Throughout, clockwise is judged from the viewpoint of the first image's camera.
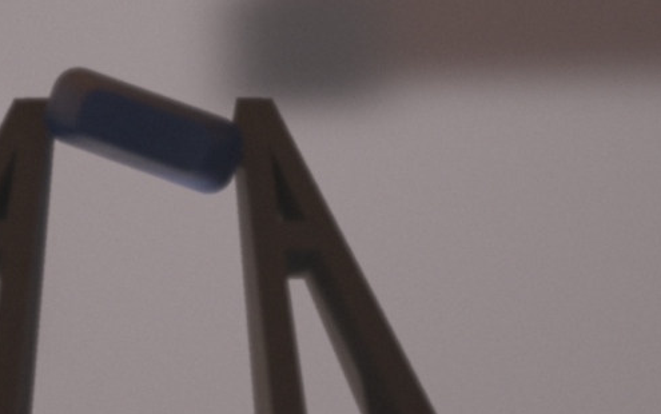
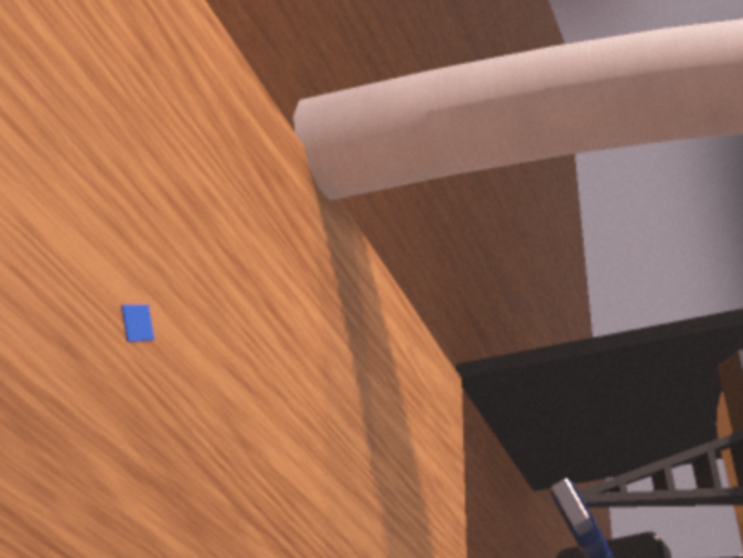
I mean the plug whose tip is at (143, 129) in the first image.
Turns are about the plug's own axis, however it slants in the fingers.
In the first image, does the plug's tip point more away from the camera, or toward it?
away

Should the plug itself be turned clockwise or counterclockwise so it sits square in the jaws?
counterclockwise

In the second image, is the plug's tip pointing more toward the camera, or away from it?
toward
